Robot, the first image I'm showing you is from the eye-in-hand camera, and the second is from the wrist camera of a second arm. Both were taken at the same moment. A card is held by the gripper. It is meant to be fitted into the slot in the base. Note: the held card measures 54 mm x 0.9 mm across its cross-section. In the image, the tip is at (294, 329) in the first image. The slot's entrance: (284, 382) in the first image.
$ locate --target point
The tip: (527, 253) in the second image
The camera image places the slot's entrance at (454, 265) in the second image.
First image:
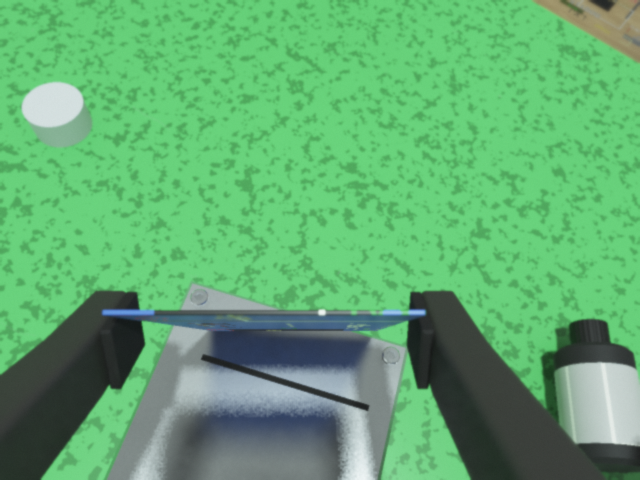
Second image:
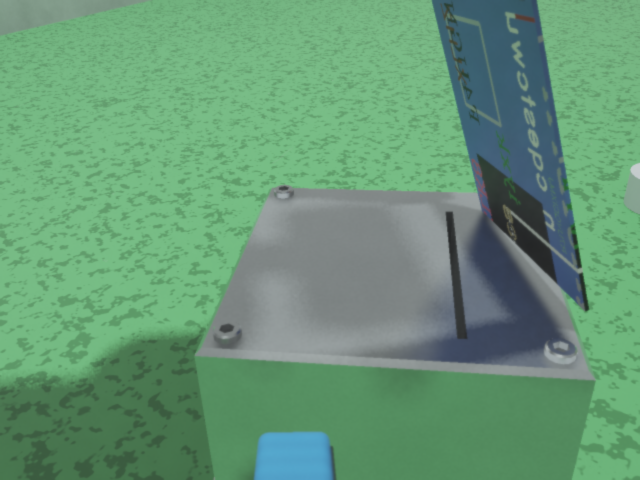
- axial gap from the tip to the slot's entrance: 2.8 mm
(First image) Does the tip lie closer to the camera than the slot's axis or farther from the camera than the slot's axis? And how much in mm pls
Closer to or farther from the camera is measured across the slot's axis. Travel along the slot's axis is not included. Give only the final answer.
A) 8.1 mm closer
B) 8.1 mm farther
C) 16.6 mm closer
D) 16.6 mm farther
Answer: D
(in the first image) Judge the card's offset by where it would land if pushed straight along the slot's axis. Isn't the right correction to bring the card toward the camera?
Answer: Yes
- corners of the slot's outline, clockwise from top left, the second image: (445, 211), (453, 212), (467, 338), (456, 337)
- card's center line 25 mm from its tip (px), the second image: (506, 156)
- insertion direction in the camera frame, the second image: [0.03, 0.87, 0.50]
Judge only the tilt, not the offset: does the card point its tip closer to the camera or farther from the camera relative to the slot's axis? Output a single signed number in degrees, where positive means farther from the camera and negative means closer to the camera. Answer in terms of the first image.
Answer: 16.5
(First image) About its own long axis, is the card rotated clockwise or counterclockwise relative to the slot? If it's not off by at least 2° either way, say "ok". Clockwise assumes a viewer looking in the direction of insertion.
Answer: counterclockwise
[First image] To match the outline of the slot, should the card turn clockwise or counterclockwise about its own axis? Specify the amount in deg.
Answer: 16.5° clockwise
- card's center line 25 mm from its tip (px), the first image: (288, 326)
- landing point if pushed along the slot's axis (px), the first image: (293, 332)
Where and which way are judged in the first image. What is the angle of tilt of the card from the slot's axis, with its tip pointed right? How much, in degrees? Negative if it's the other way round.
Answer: 3.7
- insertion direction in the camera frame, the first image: [-0.09, 0.45, 0.89]
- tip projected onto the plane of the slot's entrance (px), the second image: (525, 263)
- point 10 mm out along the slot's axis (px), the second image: (457, 227)
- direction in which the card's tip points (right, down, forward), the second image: [0.32, 0.85, 0.43]
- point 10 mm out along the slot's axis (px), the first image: (285, 374)
